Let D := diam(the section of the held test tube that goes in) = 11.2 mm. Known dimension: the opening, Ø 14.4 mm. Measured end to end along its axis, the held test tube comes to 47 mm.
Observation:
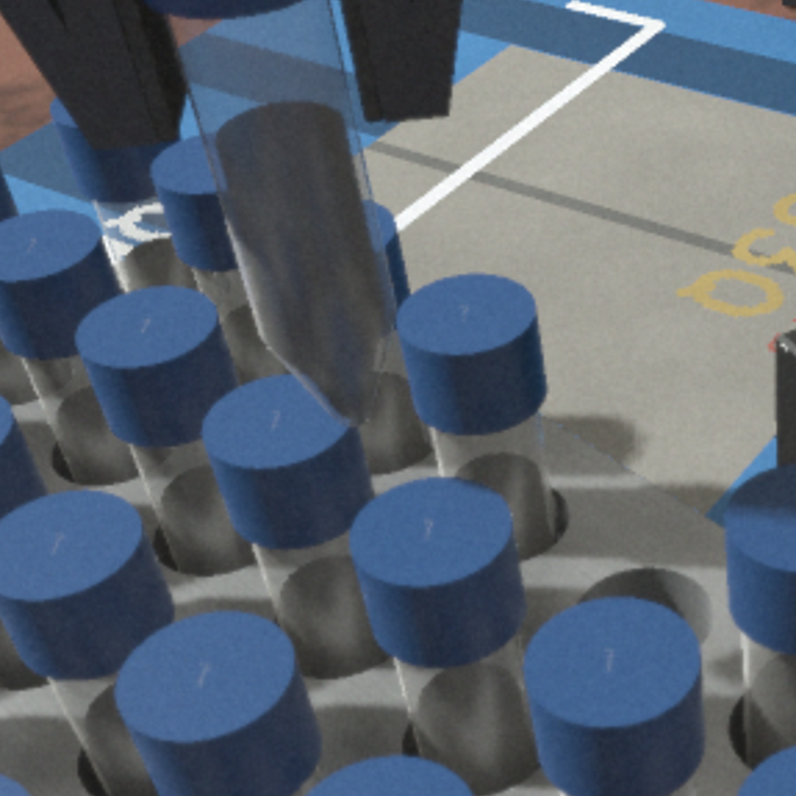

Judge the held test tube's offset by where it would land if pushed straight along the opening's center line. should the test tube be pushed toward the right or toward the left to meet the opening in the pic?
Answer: toward the right
